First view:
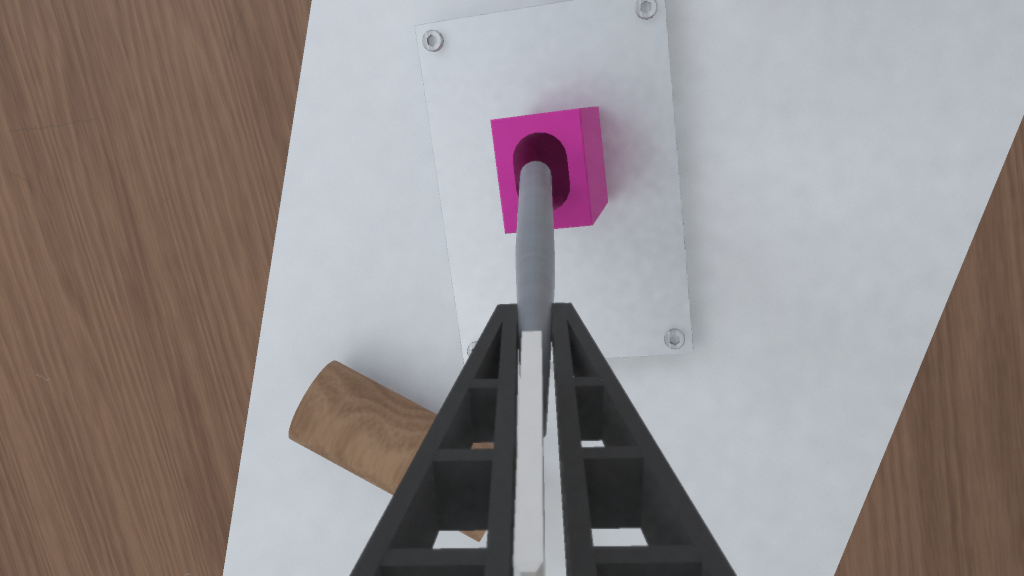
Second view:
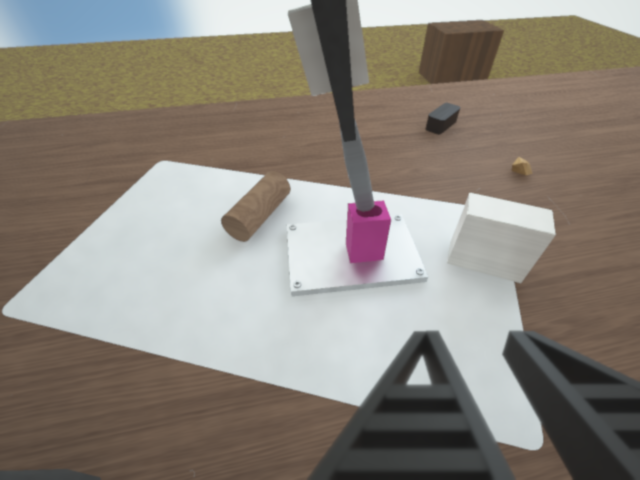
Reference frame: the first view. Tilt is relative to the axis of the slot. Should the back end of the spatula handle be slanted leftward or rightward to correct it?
It should be slanted leftward.
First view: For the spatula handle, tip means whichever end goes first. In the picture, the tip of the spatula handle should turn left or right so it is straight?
right
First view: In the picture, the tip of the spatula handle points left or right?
left
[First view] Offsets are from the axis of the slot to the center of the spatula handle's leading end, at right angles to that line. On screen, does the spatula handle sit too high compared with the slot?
No
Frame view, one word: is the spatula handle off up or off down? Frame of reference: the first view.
down
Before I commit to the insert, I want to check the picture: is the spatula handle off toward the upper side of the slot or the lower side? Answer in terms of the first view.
It's off toward the lower side in the picture.
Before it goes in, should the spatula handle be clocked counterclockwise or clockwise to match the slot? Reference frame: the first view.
counterclockwise
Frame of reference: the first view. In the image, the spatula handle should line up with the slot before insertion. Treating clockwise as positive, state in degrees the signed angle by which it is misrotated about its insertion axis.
+7°
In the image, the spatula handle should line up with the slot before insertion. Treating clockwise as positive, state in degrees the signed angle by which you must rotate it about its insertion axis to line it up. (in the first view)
-7°
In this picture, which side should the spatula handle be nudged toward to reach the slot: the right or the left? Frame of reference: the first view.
It should be nudged toward the right.
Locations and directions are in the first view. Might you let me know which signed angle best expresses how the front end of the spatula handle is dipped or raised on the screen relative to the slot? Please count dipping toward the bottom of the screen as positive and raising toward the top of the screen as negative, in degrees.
-13°
